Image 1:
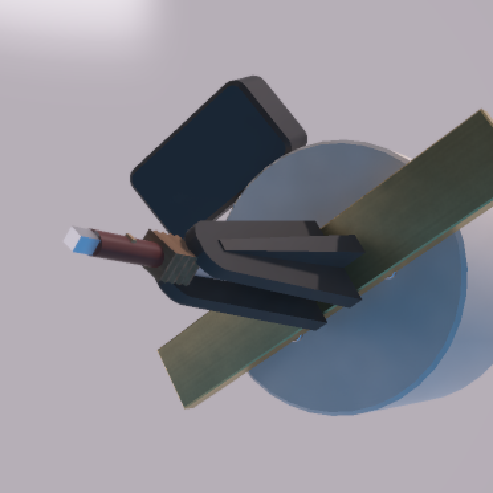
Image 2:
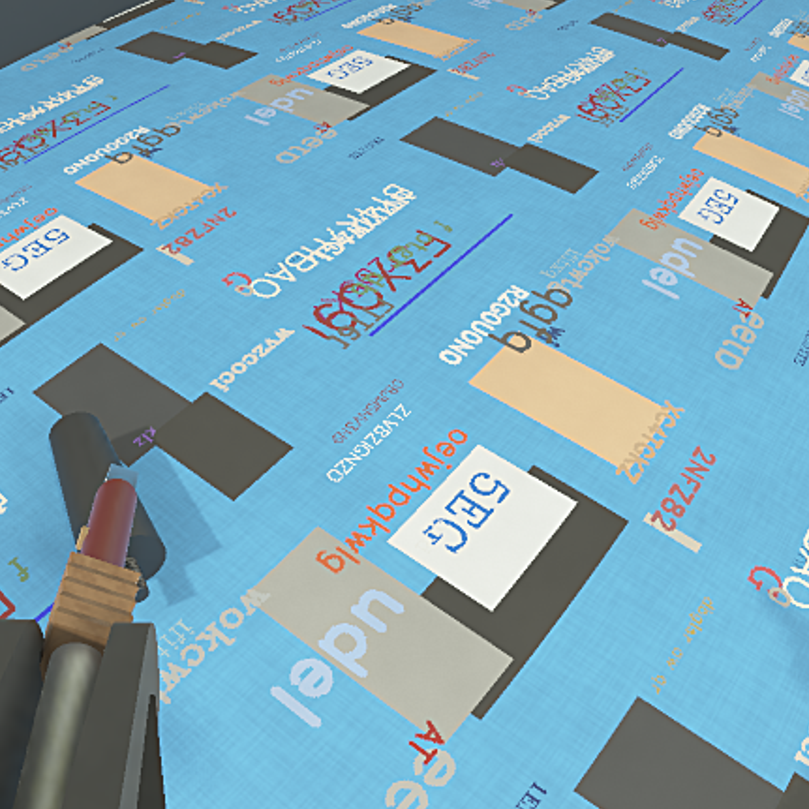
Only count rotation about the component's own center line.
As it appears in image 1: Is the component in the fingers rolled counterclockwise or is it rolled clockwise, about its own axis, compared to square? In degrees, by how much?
counterclockwise, 21°

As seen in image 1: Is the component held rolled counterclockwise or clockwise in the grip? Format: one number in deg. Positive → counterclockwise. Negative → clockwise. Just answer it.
+21

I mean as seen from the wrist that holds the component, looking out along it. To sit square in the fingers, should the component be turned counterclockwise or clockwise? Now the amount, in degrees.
counterclockwise, 21°

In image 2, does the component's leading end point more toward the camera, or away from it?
away
